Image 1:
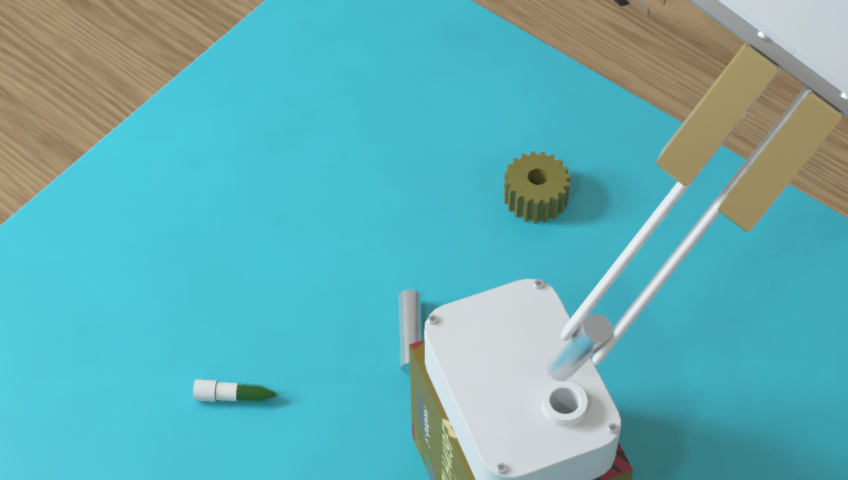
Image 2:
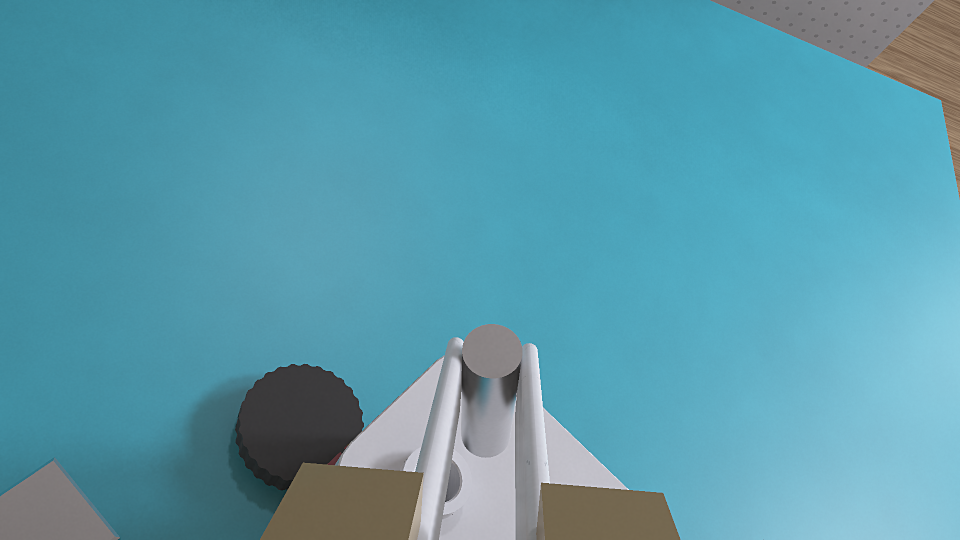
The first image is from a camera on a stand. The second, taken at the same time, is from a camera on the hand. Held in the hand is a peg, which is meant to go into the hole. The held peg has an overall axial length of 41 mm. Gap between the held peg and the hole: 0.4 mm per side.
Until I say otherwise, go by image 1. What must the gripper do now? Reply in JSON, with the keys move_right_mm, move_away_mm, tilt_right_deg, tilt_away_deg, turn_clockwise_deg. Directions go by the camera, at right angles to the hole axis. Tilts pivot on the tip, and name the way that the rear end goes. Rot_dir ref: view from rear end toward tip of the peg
{"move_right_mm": 3.5, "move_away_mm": 1.4, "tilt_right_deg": -17, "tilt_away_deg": 7, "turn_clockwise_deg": 0}
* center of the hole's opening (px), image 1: (564, 400)
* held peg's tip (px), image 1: (559, 367)
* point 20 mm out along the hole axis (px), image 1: (568, 374)
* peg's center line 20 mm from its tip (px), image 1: (577, 349)
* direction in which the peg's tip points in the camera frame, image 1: [-0.26, 0.42, 0.87]
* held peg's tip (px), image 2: (485, 433)
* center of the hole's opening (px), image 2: (437, 478)
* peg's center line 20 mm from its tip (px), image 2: (488, 397)
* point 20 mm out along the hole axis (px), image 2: (464, 452)
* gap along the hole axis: 26.4 mm
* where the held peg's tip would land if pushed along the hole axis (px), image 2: (449, 469)
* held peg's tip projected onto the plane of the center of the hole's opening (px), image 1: (555, 402)

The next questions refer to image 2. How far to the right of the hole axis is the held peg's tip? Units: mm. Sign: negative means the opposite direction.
+2.9
